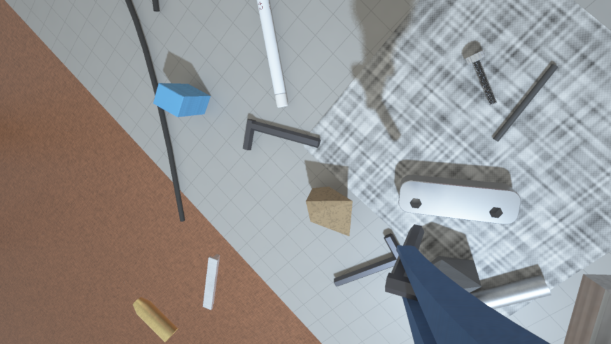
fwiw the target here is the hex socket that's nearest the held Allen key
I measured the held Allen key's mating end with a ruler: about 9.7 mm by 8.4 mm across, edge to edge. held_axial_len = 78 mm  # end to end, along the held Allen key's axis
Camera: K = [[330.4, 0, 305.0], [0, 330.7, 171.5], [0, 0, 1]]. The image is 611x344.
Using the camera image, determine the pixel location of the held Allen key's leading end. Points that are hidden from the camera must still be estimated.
x=417, y=230
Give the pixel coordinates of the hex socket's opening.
x=415, y=203
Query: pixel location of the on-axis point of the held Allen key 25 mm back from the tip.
x=411, y=245
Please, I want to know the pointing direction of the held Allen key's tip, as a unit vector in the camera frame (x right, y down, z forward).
[0.44, -0.22, 0.87]
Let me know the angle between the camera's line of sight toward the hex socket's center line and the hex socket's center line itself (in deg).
18
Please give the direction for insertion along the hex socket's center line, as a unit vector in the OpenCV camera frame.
[0.29, -0.23, 0.93]
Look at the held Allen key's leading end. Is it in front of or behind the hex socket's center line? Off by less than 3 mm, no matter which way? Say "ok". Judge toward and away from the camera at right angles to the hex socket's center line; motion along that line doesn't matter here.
ok
